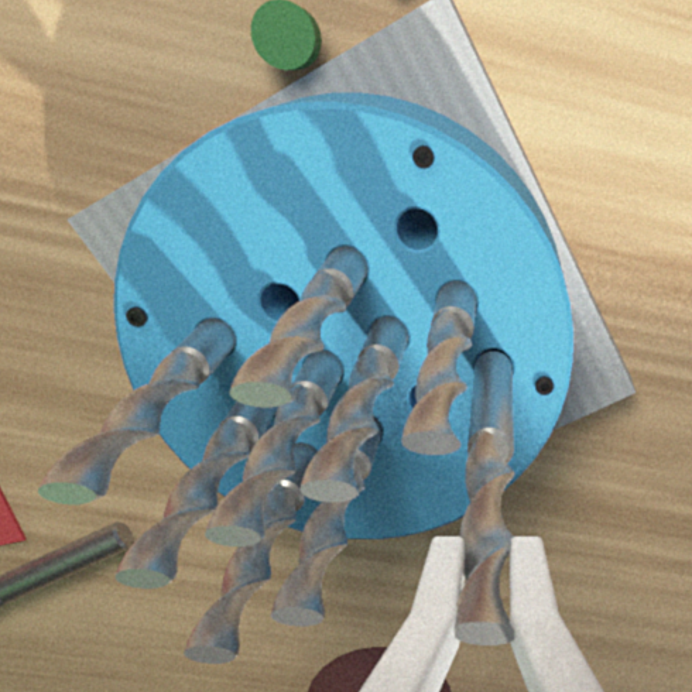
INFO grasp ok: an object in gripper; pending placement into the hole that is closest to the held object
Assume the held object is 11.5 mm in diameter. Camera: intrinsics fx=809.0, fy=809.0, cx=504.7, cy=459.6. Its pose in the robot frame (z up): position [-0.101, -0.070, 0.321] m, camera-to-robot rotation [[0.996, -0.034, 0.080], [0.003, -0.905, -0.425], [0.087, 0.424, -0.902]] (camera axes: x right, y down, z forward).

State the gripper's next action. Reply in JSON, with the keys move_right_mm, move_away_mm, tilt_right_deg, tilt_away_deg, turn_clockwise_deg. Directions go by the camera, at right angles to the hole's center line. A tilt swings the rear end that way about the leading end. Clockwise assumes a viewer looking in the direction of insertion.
{"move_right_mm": 0.0, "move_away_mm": 0.0, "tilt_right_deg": 0, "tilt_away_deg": 0, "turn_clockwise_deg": 0}
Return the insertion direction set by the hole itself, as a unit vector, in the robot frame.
[0.09, 0.05, -1.00]
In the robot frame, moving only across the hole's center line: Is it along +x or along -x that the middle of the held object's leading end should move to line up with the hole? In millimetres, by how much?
0.0 mm
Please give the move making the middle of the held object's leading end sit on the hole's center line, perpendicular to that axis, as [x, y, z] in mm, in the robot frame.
[0.0, 0.0, 0.0]
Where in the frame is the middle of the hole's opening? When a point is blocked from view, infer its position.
(493, 367)
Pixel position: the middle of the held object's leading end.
(493, 367)
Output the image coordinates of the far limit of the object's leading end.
(493, 381)
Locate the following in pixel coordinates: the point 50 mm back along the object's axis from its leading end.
(490, 440)
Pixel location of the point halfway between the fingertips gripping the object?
(487, 556)
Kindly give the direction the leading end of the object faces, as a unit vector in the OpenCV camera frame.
[0.00, -0.46, 0.89]
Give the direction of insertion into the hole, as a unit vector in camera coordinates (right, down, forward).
[0.00, -0.47, 0.89]
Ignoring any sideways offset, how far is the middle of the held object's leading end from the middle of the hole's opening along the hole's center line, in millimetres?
0.2 mm
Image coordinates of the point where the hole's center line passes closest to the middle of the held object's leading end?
(493, 367)
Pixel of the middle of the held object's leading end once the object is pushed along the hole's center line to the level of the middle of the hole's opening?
(493, 367)
